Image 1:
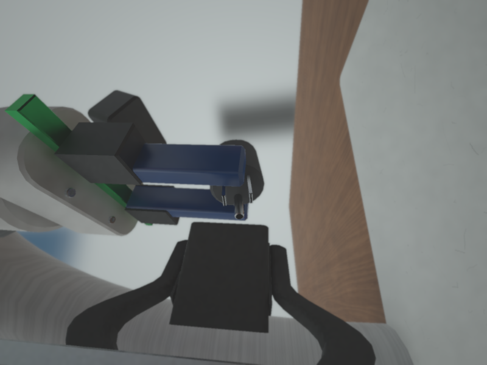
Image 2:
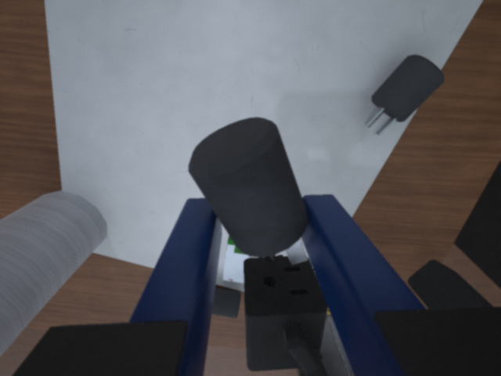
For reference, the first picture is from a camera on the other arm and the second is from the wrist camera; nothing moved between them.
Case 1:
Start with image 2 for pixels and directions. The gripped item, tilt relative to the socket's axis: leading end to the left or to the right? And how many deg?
Right, 19°

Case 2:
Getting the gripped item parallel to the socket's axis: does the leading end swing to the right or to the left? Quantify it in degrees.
Left, 19°

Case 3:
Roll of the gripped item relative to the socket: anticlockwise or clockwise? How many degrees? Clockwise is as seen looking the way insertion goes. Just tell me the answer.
Clockwise, 1°

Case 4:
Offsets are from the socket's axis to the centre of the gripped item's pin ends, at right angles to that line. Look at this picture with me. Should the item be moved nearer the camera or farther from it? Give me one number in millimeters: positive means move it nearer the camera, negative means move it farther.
+0.9 mm

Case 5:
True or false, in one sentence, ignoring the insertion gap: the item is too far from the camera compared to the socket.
True, it is too far from the camera.

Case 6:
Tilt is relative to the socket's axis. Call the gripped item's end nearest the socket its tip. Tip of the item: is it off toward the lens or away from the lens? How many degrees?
Away from the lens, 13°

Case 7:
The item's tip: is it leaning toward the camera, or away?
away
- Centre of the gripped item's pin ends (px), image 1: (238, 208)
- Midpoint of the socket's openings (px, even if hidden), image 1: (233, 235)
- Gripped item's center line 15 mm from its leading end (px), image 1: (237, 189)
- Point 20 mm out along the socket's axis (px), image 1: (237, 196)
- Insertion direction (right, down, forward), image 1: [-0.07, 0.84, -0.55]
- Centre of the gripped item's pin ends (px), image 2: (283, 252)
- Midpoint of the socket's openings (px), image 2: (283, 279)
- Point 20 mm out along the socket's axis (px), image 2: (286, 241)
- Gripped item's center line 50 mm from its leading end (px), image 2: (232, 146)
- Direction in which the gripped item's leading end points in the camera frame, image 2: [0.37, 0.76, 0.53]
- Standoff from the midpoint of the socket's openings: 13.6 mm
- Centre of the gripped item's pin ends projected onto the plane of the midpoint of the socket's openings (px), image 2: (282, 278)
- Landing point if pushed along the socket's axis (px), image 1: (236, 235)
